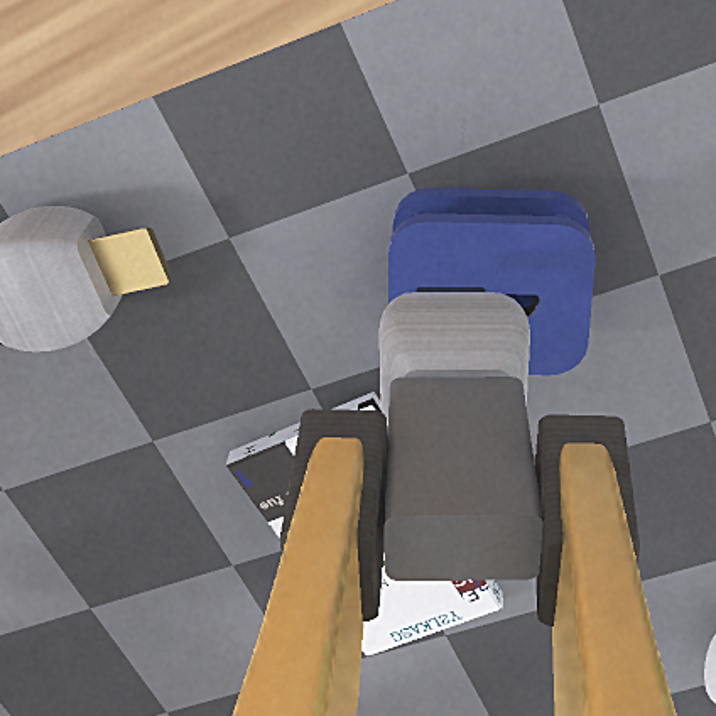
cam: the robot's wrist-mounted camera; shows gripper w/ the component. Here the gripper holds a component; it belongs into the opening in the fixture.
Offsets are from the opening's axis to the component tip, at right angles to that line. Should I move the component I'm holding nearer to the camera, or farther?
I should move it farther.
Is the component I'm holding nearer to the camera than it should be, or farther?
It's nearer than it should be.
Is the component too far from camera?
No
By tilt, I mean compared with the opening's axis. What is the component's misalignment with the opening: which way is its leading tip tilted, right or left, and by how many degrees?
Left, 3 degrees
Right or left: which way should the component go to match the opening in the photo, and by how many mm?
Right, 8.7 mm
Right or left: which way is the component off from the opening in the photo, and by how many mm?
Left, 8.7 mm
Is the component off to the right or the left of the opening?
It's off to the left.
